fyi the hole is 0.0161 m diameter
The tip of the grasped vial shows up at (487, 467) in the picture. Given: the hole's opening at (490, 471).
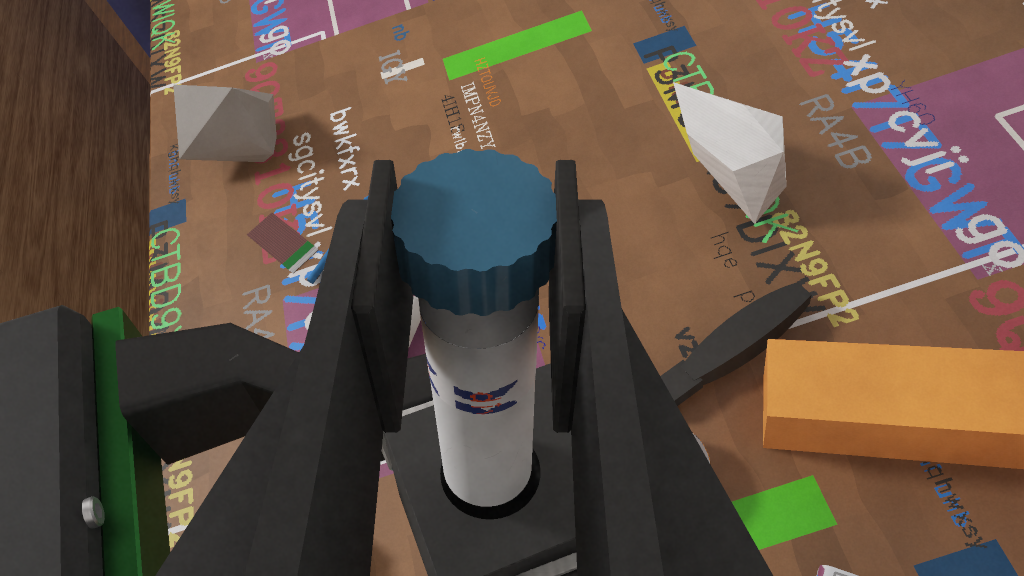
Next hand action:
It's lined up and straight, so guide it straight in.
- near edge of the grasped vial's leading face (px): (489, 504)
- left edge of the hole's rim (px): (440, 474)
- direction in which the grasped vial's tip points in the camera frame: [0.00, 0.63, 0.78]
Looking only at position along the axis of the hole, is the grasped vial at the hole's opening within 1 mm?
yes
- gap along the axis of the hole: 0.1 mm
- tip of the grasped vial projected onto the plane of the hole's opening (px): (487, 467)
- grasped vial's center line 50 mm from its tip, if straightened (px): (477, 267)
